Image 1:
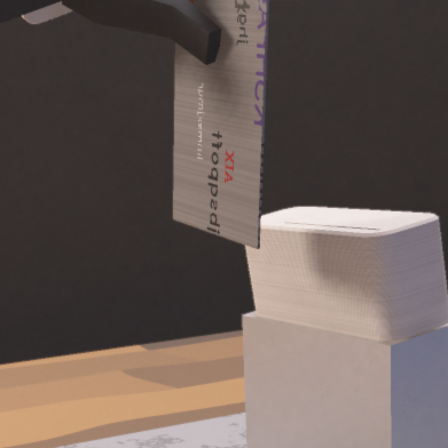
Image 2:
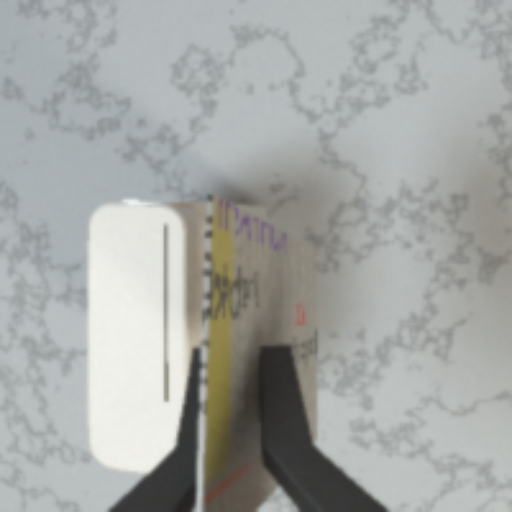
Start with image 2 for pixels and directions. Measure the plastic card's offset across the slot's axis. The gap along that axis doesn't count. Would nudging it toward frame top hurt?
No
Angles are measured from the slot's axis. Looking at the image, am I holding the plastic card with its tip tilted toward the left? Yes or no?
No
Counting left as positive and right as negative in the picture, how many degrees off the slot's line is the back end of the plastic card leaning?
8°
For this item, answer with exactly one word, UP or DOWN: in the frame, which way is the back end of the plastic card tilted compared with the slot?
UP
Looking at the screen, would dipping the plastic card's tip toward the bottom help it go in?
No
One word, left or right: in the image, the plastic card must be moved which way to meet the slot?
left
